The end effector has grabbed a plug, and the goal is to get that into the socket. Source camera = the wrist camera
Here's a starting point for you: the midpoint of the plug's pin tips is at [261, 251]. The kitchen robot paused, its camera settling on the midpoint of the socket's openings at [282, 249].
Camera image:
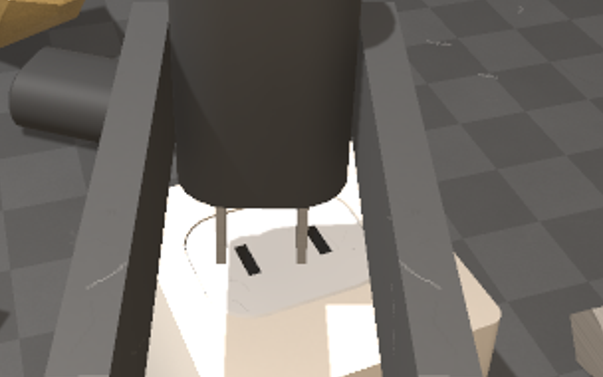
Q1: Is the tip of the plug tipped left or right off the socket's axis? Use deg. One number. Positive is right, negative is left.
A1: 0.1
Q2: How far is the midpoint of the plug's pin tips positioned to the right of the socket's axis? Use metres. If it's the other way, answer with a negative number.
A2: -0.0035
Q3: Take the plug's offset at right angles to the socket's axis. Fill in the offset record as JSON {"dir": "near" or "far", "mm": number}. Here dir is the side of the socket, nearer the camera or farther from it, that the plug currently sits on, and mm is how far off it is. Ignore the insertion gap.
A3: {"dir": "near", "mm": 3.7}
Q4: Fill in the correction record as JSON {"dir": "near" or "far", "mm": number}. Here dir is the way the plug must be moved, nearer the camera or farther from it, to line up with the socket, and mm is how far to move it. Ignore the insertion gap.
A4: {"dir": "far", "mm": 3.7}
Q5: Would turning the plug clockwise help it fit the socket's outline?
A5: No.
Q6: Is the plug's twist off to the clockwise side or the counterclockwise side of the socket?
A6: clockwise
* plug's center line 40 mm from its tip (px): [264, 39]
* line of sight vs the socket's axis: 45.7°
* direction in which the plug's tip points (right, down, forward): [-0.01, 0.83, 0.56]
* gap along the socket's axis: 0.0031 m
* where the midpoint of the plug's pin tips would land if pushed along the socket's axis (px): [261, 265]
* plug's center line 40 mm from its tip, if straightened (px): [264, 39]
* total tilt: 0.1°
